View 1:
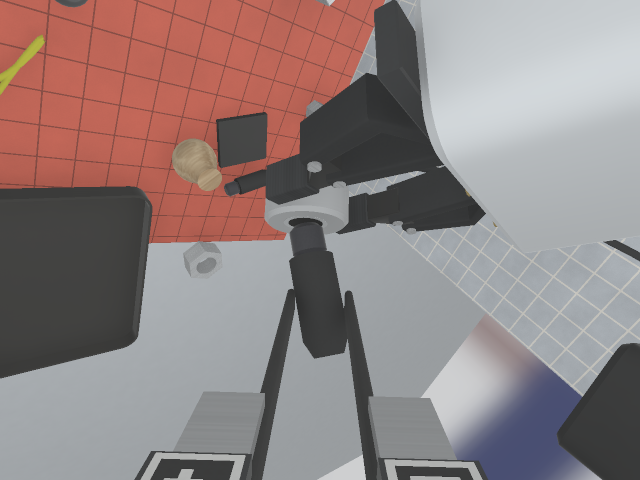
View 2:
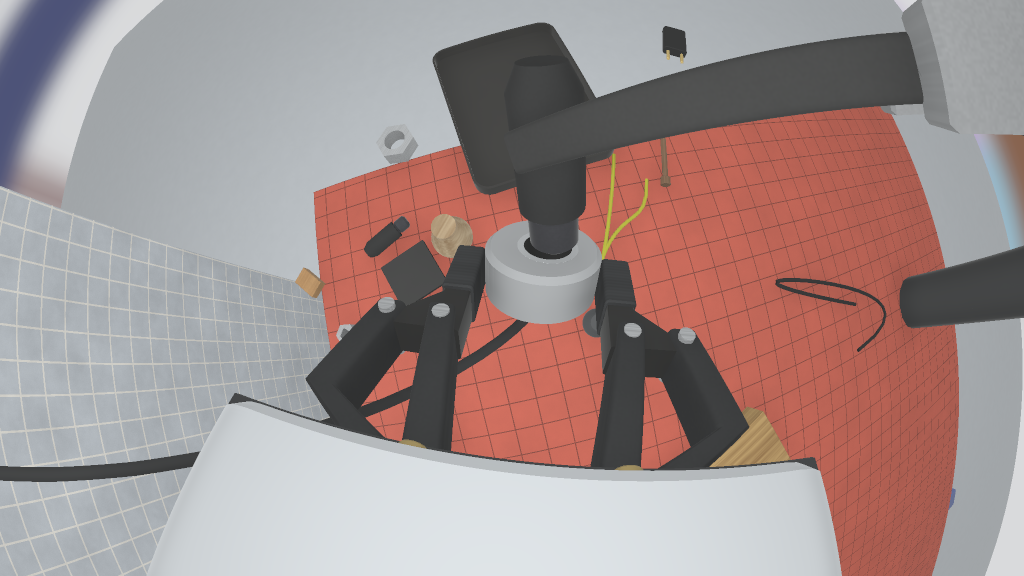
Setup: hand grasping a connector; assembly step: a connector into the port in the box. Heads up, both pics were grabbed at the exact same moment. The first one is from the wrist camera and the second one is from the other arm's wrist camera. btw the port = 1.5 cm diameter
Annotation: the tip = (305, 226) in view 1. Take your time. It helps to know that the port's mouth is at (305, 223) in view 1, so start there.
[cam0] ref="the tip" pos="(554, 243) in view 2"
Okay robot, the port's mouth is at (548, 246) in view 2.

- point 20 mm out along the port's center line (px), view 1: (303, 268)
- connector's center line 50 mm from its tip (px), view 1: (327, 344)
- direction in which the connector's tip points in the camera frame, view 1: [-0.18, -0.95, 0.26]
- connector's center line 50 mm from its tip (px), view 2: (542, 78)
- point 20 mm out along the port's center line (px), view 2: (553, 186)
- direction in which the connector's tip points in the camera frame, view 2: [0.12, 0.69, 0.71]
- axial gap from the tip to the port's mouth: 2.1 mm
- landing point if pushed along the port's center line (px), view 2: (553, 248)
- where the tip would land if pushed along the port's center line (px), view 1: (305, 221)
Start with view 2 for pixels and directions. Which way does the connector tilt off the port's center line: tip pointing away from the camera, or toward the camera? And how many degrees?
away, 10 deg
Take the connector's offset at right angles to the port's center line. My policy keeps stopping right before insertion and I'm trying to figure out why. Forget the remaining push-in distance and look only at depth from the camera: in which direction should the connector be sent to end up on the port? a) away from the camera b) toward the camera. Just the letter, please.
a
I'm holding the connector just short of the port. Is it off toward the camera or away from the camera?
It's off toward the camera.
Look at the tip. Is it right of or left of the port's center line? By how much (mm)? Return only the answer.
right, 1.9 mm
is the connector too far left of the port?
no
